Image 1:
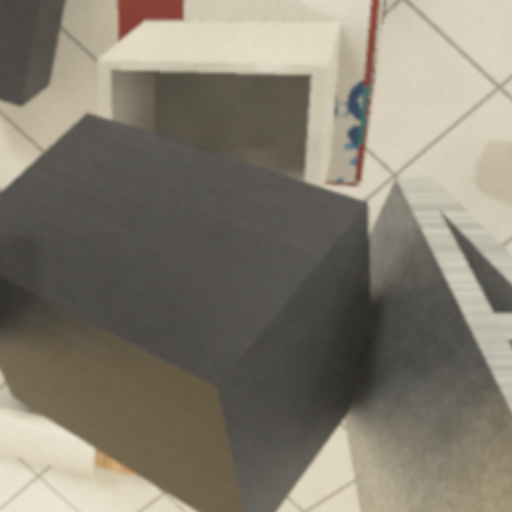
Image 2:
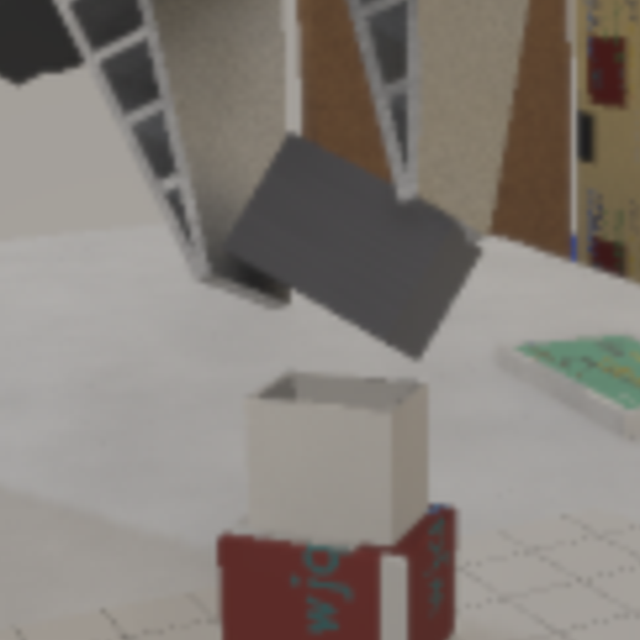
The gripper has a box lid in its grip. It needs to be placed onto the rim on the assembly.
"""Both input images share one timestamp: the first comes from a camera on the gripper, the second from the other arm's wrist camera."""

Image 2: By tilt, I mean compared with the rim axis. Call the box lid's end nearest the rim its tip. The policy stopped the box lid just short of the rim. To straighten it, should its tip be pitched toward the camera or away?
Its tip should be pitched away from the camera.

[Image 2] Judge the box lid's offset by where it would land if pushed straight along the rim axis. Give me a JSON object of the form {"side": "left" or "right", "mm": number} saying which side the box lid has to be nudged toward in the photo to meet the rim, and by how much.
{"side": "right", "mm": 1.5}

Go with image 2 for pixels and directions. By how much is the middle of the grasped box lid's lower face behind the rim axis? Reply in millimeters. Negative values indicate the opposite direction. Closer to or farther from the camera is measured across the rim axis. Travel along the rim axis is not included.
+5.8

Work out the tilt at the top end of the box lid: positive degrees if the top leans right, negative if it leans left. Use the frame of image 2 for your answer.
+32°

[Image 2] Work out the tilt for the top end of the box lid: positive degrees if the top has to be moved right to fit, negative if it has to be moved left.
-32°

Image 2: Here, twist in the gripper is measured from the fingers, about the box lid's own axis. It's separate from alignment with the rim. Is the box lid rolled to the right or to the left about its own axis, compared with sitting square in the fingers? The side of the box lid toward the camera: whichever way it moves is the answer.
right

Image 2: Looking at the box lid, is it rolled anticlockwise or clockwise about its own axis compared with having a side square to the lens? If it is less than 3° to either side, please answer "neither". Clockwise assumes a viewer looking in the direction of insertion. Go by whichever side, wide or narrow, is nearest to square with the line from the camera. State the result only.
clockwise

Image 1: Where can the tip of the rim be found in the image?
(206, 140)

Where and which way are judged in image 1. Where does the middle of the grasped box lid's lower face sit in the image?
(229, 240)

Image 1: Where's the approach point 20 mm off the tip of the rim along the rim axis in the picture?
(148, 235)

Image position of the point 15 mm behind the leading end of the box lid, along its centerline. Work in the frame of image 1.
(107, 377)

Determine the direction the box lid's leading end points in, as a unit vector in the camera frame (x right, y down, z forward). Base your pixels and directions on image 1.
[0.66, -0.64, 0.40]

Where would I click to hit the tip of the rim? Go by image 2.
(337, 390)

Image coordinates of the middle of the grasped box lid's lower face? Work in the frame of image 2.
(322, 306)

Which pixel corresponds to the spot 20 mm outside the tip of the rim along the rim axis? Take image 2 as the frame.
(332, 226)

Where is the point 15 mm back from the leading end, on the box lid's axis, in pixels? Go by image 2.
(383, 202)

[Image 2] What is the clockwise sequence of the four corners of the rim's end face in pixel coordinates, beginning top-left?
(244, 398), (288, 370), (427, 382), (391, 412)

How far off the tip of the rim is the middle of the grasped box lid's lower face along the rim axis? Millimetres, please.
9.1 mm

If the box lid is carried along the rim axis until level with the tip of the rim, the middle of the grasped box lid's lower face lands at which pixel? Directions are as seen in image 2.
(324, 377)

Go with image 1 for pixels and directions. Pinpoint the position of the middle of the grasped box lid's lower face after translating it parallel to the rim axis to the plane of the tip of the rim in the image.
(247, 197)
